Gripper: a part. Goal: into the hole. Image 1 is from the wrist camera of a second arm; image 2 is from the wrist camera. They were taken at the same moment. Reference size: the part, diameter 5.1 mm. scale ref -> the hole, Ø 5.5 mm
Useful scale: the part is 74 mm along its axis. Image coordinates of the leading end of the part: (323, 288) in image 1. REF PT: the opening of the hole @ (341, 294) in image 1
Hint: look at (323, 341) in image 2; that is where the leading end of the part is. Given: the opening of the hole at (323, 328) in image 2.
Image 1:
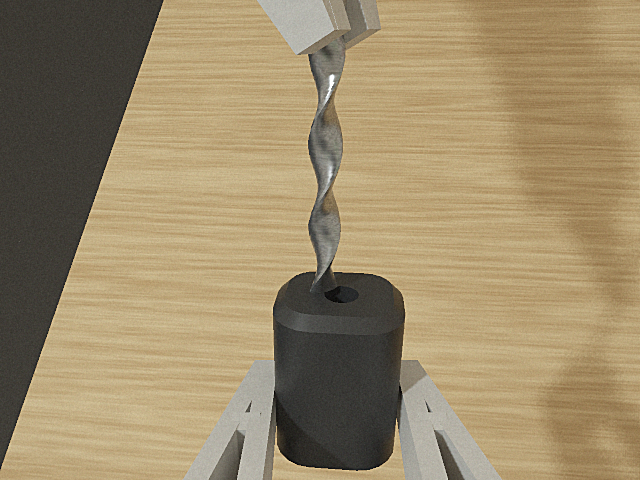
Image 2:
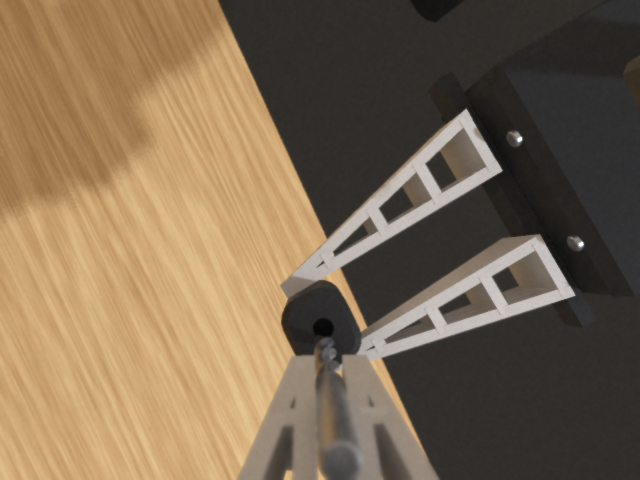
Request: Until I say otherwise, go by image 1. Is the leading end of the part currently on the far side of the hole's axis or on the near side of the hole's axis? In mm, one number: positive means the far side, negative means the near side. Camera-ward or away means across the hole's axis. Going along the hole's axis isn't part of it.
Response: 1.5
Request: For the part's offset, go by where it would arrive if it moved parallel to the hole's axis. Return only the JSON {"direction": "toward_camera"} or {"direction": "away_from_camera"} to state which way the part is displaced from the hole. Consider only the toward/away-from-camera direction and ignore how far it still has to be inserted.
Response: {"direction": "away_from_camera"}
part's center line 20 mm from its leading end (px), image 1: (325, 168)
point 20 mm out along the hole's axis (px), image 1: (345, 172)
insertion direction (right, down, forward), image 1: [-0.01, 0.92, 0.40]
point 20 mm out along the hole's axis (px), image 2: (325, 343)
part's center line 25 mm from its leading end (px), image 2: (326, 364)
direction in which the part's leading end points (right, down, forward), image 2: [-0.02, -0.01, 1.00]
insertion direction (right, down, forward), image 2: [-0.02, -0.01, 1.00]
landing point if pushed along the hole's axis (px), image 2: (323, 341)
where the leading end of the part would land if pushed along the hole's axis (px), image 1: (323, 289)
